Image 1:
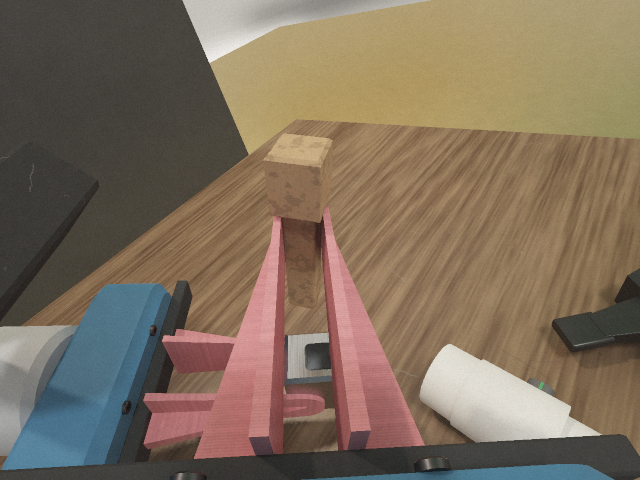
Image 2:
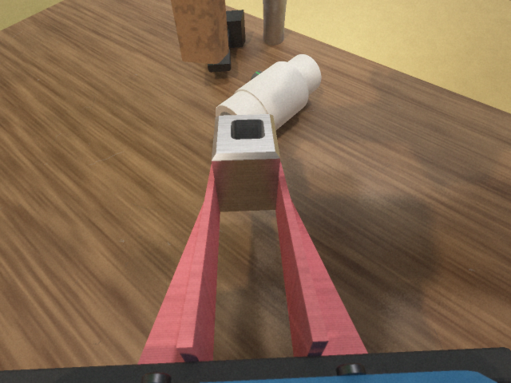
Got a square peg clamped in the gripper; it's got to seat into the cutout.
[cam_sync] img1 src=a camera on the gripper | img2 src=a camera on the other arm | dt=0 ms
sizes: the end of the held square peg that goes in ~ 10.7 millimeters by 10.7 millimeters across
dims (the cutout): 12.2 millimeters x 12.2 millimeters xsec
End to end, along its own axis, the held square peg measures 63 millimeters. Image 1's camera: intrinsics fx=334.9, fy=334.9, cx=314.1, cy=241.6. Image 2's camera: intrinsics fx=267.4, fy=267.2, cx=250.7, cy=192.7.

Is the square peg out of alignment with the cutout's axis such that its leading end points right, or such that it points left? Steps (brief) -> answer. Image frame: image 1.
Leading end at [304, 295]
50 mm back along its center line: [301, 188]
If it were straight, that would be at [292, 188]
The difference has a component of 9.0 px right
At about 3.45 px/mm, that's 9.0 / 3.45 = 2.6 mm
Its rear end leans asin(2.6 / 50) = 3° that way, so its leading end points left
Answer: Left
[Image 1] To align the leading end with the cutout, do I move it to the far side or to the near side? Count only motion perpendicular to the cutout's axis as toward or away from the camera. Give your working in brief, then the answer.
Image 1: leading end at [304, 295], cutout at [319, 355]
Image 2: leading end at [206, 55], cutout at [247, 128]
Let g be the gap along the axis, d the offset away from image 1's camera, and s the offset to the right in image 1
s ≈ -3.2 mm
In image 1 it looks 22.7 mm out along the axis: 0.47 g + 0.88 d + 0.02 s = 22.7
In image 2 it looks 20.1 mm out along the axis: 0.82 g - 0.03 d + 0.57 s = 20.1
Solving: g = 27.2 mm, d = 11.4 mm
Answer: Near side
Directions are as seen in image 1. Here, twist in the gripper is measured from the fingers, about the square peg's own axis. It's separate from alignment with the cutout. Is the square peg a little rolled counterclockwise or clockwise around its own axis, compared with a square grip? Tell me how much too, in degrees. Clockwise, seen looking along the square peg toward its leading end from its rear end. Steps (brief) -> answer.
Across its leading end, its midline runs from [291, 293] to [318, 298]
Square in the fingers, that would run from [291, 296] to [318, 295]
So it's rolled about 17° clockwise
Answer: Clockwise, 17°
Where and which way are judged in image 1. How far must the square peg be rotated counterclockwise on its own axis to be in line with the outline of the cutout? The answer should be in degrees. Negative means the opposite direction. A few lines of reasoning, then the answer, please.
Across its leading end, its midline runs from [291, 293] to [318, 298]
Matched to the cutout, that would run from [291, 296] to [318, 295]
So it's rolled about 17° clockwise
Answer: +17
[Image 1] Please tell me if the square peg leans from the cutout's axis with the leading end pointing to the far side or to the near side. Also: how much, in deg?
0°
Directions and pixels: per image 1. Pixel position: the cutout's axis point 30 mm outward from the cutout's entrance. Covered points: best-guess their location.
[315, 314]
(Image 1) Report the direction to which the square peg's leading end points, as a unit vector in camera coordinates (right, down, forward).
[0.00, 0.74, 0.68]
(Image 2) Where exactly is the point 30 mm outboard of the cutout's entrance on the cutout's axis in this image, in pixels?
[245, 39]
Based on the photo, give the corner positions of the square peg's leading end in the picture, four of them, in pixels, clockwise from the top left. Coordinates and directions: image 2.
[180, 61], [195, 48], [230, 50], [217, 64]
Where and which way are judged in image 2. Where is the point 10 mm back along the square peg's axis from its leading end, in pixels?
[200, 13]
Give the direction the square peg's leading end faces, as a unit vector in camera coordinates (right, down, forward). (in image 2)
[0.02, 0.70, 0.71]
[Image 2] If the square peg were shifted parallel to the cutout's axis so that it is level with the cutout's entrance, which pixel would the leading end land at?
[216, 136]
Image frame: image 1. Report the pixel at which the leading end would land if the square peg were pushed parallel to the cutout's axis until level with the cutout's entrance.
[309, 333]
